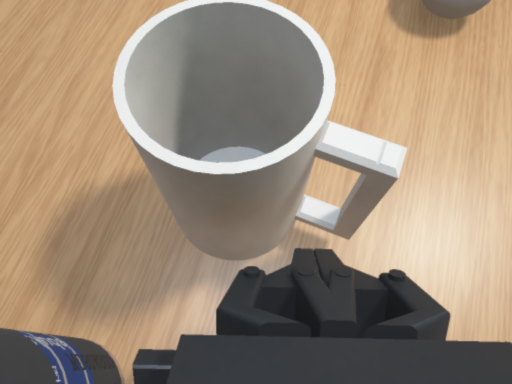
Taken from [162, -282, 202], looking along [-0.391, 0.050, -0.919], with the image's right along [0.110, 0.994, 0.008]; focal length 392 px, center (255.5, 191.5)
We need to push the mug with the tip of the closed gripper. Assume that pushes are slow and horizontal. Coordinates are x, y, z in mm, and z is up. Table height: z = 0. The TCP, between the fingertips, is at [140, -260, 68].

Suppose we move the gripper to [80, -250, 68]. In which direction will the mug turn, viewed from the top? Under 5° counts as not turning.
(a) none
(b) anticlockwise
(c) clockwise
b

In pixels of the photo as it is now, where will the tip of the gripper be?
[311, 128]

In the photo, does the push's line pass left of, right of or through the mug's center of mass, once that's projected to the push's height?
Right of it

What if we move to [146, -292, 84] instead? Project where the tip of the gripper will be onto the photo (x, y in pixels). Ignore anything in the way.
[211, 304]

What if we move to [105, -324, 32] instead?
[147, 232]

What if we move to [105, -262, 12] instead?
[280, 232]

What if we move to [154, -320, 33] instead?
[156, 349]
